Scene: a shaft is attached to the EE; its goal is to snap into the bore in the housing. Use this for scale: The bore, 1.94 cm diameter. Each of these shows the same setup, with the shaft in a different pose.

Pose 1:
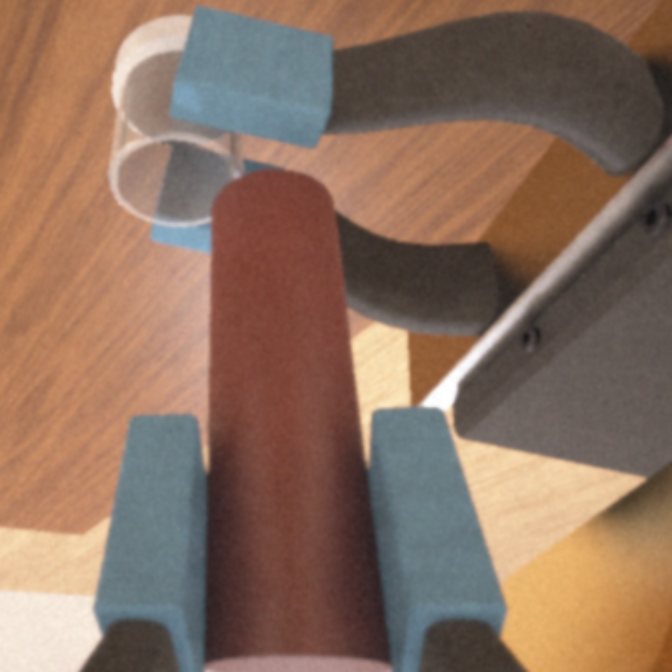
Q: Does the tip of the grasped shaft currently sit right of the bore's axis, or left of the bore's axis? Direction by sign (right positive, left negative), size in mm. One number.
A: 15.4
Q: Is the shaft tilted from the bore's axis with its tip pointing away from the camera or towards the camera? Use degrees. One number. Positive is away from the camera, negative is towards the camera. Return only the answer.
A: 0.0
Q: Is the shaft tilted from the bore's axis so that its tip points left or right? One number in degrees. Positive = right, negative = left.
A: 0.0
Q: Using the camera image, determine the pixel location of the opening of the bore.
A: (176, 184)

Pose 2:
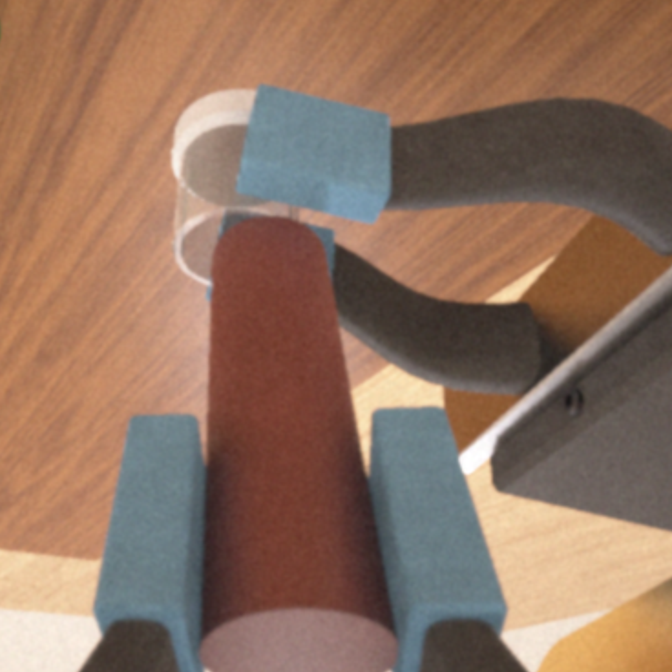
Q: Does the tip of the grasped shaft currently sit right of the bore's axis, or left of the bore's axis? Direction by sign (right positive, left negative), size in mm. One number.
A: 5.3
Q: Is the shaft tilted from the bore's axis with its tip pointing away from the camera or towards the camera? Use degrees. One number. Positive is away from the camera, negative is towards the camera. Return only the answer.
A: 13.7
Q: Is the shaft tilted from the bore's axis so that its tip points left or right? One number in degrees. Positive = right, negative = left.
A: -1.4
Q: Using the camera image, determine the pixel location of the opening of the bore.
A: (236, 252)

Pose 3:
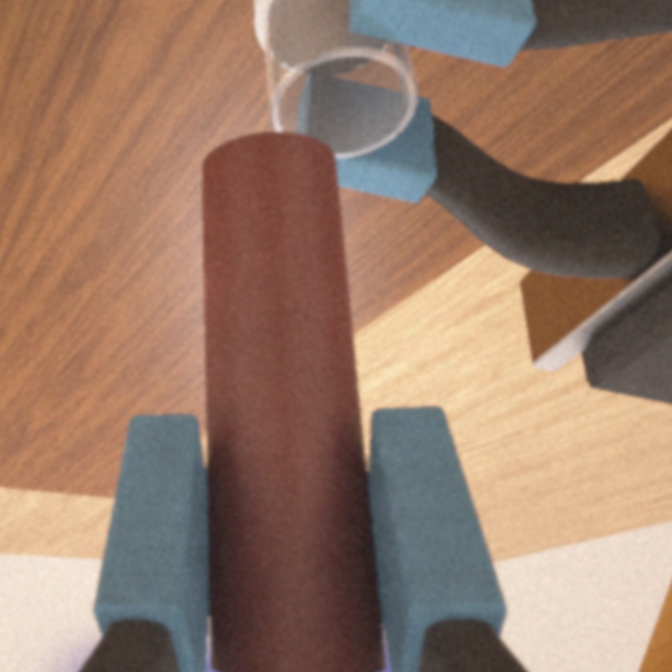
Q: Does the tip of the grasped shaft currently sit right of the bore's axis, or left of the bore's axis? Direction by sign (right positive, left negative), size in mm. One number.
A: -11.5
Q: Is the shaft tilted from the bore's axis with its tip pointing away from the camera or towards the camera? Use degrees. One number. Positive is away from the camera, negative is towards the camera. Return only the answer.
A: -12.8
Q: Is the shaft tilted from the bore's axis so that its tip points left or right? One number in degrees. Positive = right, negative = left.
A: 0.7
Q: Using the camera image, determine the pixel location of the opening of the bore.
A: (342, 109)

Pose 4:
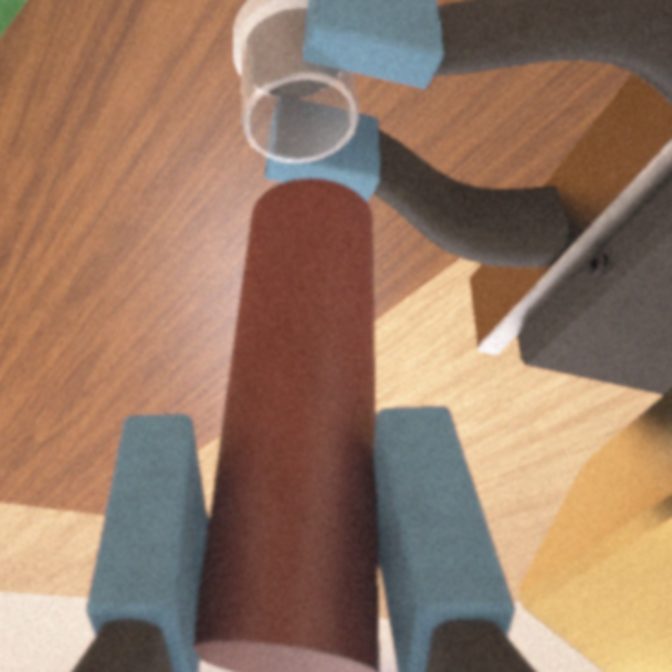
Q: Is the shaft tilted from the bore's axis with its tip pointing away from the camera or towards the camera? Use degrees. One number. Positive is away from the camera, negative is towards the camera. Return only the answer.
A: 3.6
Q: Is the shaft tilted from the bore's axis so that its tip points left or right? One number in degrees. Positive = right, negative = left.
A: 6.6
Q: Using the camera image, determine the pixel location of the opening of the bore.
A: (300, 122)

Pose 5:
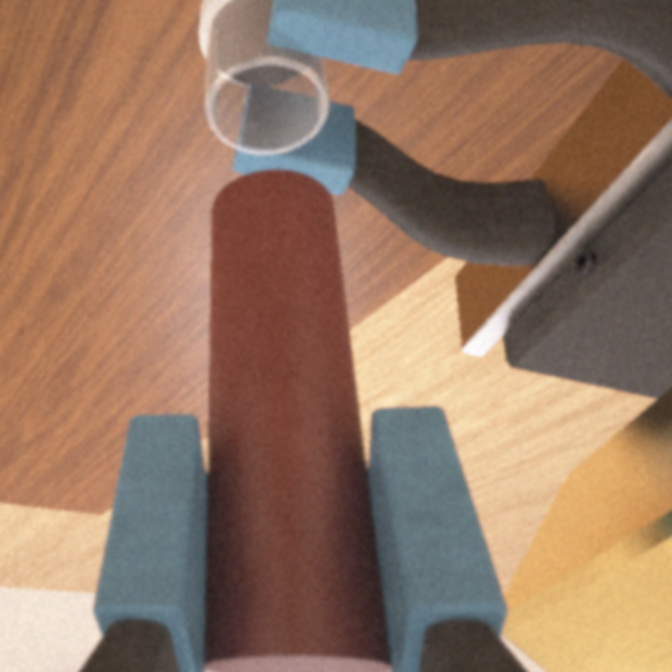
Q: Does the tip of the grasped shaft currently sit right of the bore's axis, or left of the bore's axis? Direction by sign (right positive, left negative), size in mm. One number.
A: 0.0
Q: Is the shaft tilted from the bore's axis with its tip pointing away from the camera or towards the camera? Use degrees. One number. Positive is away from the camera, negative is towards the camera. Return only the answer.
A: 0.0
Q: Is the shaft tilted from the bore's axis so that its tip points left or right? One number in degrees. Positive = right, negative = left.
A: 0.0
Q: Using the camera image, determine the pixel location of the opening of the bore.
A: (267, 110)

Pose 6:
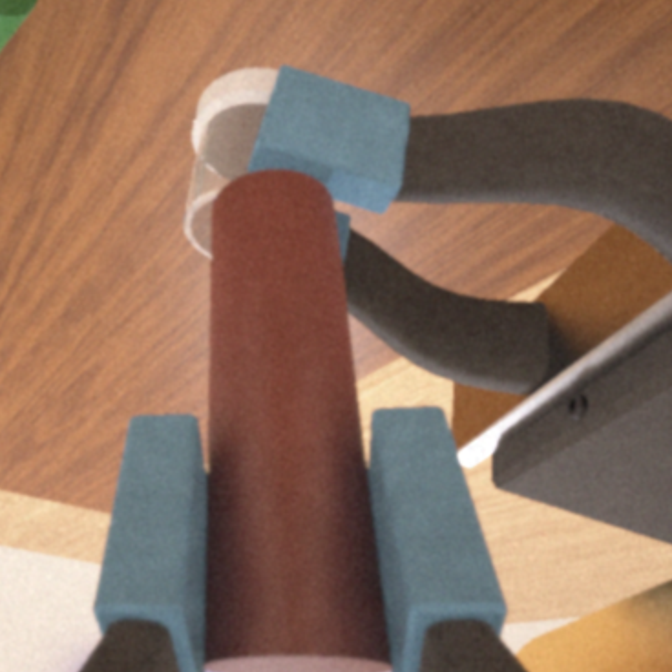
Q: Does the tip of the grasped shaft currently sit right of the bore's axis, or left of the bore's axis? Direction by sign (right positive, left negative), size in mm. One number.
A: 3.9
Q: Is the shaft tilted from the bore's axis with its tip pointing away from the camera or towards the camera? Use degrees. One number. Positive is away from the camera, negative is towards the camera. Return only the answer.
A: 1.3
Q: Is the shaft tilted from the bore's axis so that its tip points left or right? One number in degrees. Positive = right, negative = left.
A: -6.5
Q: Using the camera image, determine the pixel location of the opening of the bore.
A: (246, 232)

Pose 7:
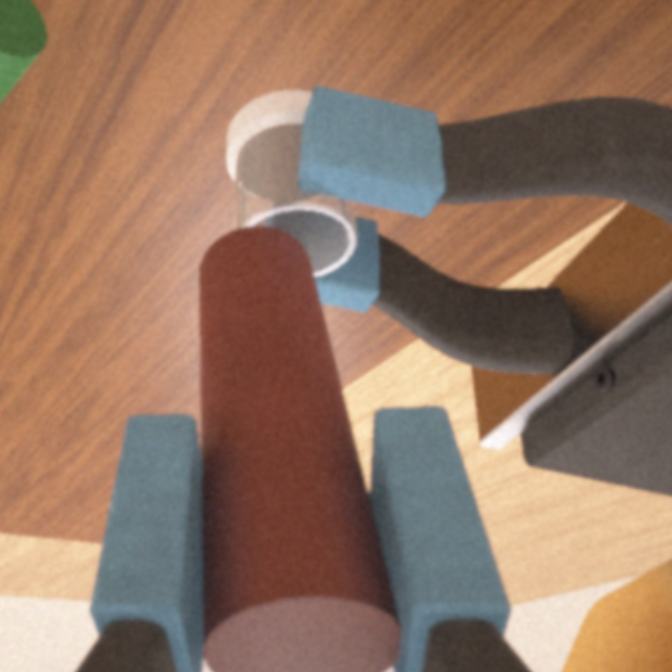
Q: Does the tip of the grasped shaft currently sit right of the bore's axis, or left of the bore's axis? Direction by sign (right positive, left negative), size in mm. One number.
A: -7.3
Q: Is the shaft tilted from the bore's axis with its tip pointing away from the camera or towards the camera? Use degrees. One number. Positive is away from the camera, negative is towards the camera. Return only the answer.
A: 17.7
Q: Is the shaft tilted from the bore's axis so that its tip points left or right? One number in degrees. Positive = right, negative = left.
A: -3.9
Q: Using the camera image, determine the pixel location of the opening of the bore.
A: (295, 245)

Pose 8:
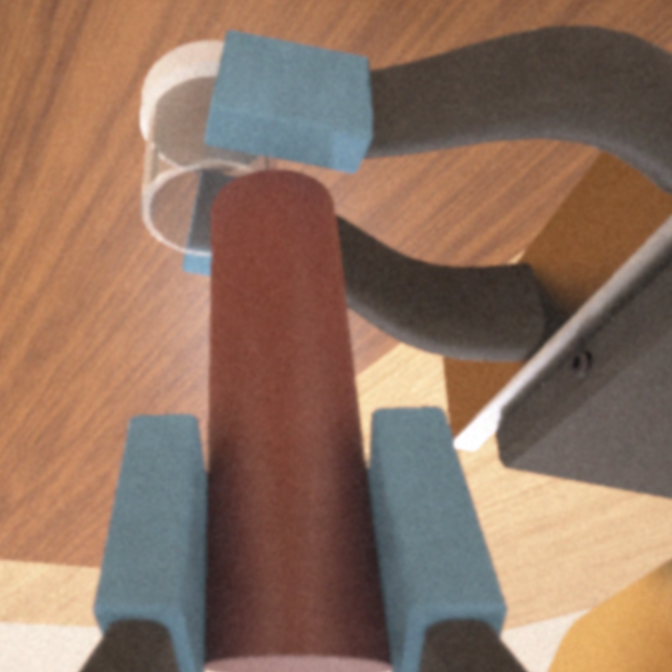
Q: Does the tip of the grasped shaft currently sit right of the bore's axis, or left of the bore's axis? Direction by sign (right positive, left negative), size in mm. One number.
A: 9.7
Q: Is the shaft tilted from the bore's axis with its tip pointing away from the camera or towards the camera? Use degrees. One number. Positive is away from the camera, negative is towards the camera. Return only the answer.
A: -1.9
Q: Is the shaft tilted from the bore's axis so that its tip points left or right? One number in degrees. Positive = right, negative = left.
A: 0.8
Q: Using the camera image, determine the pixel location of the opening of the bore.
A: (210, 213)
